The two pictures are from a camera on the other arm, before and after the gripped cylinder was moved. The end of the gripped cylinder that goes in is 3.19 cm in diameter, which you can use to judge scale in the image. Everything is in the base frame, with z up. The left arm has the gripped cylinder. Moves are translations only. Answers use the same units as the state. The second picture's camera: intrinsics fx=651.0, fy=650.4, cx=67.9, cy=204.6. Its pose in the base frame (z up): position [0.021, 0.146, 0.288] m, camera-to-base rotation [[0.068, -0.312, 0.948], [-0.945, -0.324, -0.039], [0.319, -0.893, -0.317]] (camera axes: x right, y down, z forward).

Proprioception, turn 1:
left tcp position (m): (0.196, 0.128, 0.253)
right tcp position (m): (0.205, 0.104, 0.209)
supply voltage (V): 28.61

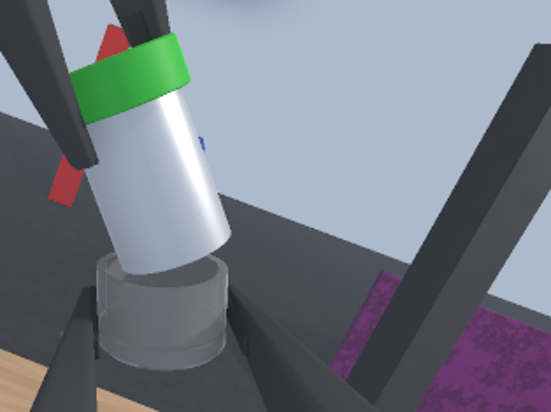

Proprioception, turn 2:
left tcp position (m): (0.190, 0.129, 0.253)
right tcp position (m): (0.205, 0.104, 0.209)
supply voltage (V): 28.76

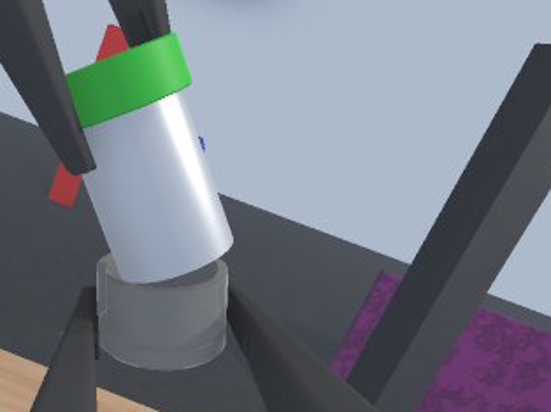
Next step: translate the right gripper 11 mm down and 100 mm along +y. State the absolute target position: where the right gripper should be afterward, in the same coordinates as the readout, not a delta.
(0.205, 0.204, 0.198)
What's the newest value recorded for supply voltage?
28.76 V
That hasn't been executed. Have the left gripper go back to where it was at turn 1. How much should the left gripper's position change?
(0.006, -0.001, 0.000)
